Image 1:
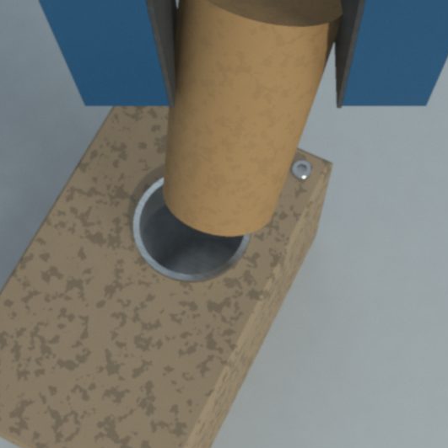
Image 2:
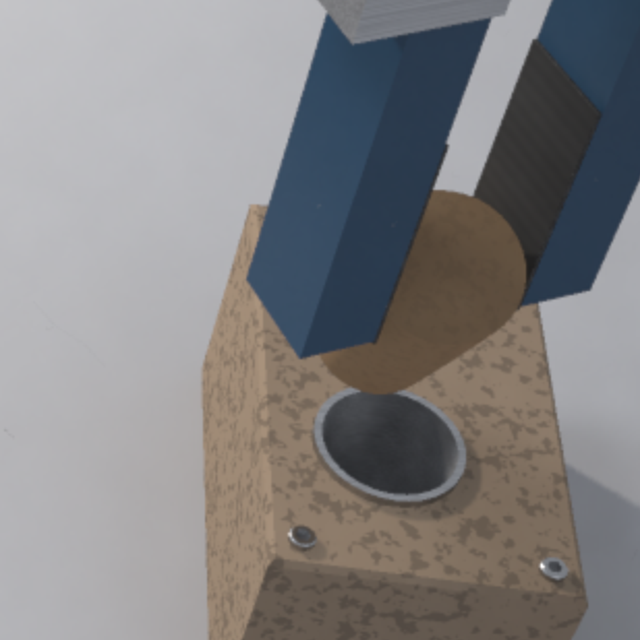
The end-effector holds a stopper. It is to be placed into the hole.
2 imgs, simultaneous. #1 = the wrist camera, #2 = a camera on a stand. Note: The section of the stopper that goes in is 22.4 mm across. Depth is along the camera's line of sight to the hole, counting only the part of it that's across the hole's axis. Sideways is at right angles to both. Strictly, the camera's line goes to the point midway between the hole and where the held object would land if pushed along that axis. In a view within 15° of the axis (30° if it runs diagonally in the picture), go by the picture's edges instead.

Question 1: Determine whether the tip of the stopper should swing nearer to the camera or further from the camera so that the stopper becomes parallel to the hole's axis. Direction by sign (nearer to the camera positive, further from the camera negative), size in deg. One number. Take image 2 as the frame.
27
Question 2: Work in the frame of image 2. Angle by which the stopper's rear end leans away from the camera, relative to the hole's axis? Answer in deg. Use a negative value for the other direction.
-27
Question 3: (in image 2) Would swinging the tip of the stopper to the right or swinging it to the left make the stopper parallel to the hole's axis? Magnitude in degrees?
9° right
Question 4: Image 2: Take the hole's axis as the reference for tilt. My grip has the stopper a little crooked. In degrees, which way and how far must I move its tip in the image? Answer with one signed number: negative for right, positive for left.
-9°
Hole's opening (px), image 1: (192, 223)
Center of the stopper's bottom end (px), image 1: (219, 196)
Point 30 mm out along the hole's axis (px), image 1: (177, 160)
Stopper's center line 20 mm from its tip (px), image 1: (239, 101)
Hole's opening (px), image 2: (390, 441)
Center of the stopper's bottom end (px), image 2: (376, 332)
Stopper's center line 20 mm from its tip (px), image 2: (410, 300)
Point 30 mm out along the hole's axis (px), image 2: (437, 320)
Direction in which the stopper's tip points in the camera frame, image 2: [-0.04, 0.27, 0.96]
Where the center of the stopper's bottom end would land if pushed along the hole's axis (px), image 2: (340, 431)
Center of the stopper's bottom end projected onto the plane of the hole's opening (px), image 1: (225, 243)
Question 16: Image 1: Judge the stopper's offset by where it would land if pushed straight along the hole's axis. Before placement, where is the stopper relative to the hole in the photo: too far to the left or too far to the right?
It's too far to the right.
